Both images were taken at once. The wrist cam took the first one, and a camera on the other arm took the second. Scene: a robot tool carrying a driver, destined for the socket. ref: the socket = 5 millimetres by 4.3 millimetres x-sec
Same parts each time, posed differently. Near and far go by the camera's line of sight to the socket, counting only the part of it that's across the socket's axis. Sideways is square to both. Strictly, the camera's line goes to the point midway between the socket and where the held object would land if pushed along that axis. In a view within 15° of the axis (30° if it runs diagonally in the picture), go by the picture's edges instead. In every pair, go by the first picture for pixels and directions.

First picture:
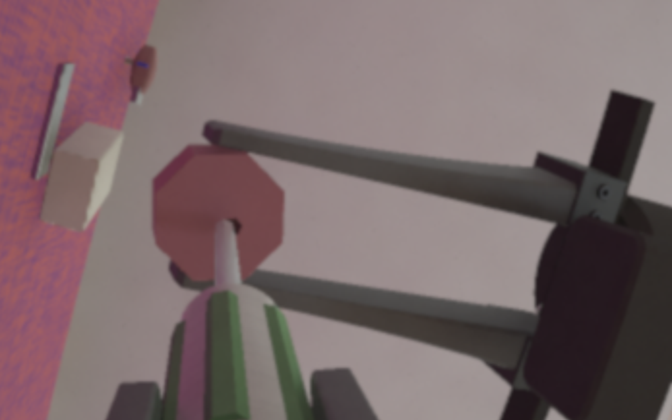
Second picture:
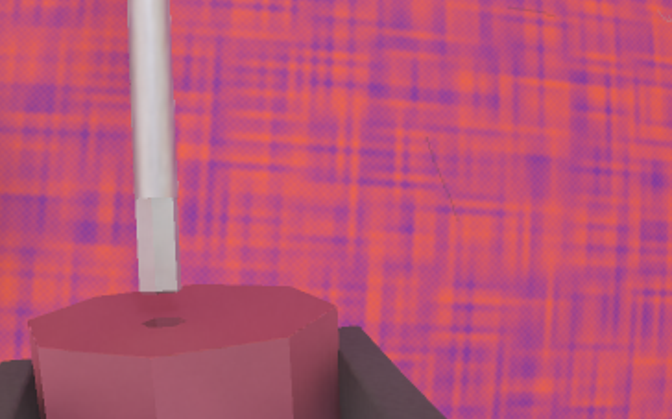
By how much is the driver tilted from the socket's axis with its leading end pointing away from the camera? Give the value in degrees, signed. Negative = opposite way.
7

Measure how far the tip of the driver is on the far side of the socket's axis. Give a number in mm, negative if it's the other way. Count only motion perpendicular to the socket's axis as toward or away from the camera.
-1.5
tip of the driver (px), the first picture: (224, 228)
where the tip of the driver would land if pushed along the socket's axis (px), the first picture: (222, 225)
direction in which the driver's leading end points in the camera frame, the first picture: [-0.06, -0.18, 0.98]

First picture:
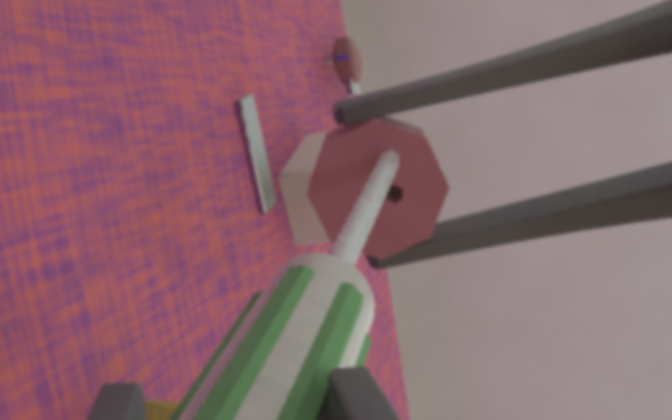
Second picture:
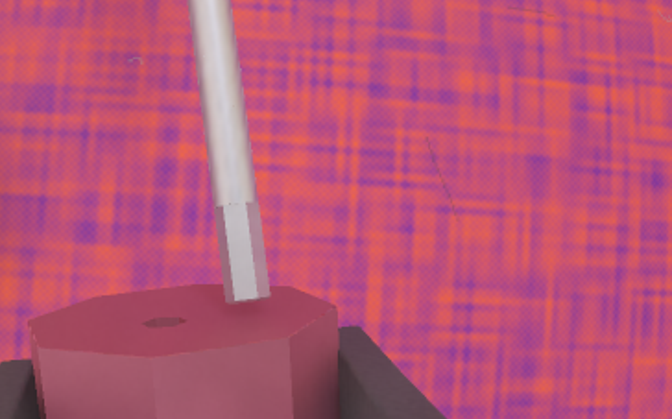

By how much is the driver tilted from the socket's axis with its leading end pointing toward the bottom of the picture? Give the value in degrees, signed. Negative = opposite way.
-5

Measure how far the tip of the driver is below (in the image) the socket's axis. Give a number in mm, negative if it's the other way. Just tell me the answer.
-8.8

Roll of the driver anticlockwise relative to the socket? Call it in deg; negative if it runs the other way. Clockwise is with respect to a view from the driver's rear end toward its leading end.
0
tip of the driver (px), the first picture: (390, 159)
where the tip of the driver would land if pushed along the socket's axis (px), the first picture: (390, 157)
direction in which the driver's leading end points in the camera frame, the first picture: [0.25, -0.32, 0.91]

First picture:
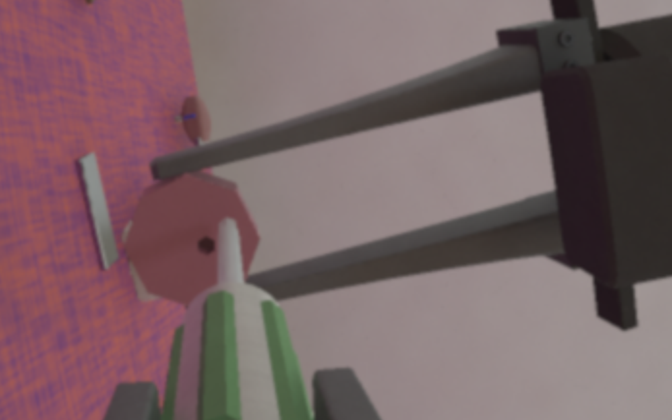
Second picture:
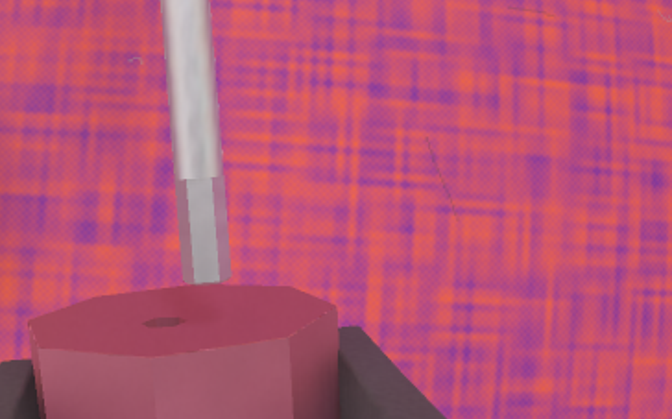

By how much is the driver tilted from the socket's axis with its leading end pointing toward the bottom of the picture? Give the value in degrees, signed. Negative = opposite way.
0

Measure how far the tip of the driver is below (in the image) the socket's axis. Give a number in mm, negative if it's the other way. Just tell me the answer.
-5.8

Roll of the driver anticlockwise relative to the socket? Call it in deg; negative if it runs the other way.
6
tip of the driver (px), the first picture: (227, 226)
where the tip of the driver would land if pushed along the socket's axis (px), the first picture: (227, 222)
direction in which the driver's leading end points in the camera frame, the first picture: [-0.06, -0.19, 0.98]
